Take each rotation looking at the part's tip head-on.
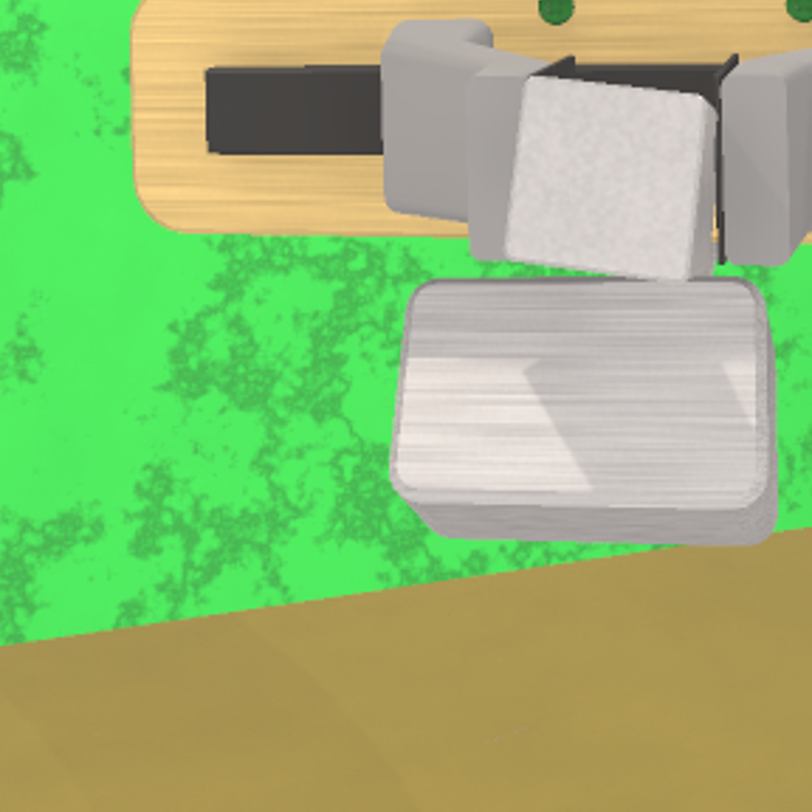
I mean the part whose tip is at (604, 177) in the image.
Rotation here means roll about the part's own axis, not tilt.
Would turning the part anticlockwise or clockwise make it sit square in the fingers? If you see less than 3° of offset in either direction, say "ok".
Anticlockwise
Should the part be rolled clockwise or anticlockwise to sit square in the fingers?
Anticlockwise
